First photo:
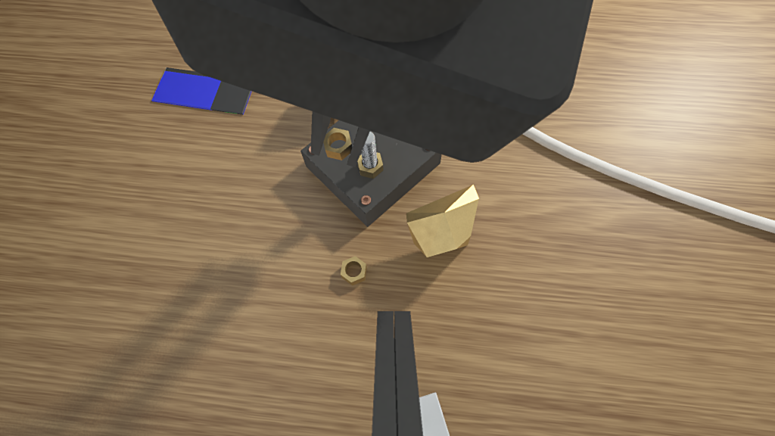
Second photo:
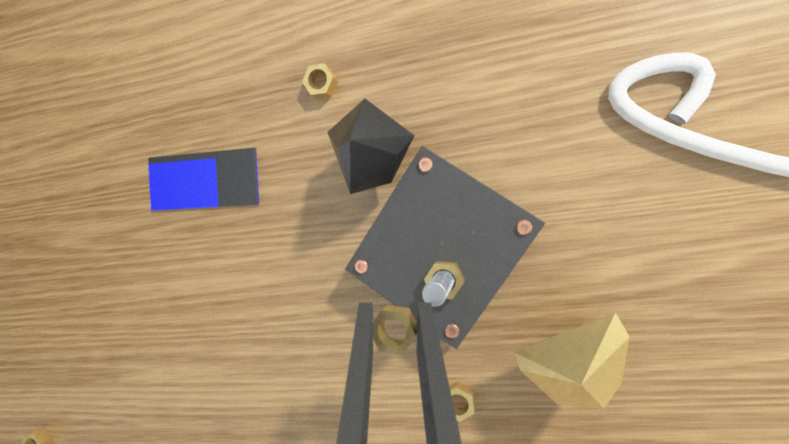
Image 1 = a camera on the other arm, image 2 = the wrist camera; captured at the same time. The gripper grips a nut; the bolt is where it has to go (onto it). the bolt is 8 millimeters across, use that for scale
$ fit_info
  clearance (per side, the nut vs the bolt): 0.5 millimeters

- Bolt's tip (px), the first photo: (367, 137)
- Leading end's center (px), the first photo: (339, 147)
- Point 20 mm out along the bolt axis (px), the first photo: (364, 113)
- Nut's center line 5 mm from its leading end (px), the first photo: (337, 142)
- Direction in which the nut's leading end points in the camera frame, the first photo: [0.06, 0.40, 0.92]
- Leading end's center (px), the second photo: (397, 326)
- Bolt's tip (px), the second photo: (433, 294)
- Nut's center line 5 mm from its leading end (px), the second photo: (393, 330)
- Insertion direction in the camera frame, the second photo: [0.25, -0.04, 0.97]
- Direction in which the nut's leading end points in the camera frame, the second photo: [0.28, -0.04, 0.96]
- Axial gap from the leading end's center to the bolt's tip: 2 mm
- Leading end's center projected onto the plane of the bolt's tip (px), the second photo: (399, 324)
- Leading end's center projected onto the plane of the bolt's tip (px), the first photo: (339, 150)
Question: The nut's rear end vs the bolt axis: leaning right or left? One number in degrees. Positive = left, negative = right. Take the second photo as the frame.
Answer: 2
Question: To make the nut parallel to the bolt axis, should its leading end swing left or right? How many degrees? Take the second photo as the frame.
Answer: Left, 2°
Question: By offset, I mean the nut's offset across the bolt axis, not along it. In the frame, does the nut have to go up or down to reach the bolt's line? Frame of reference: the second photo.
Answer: It has to go up in the frame.
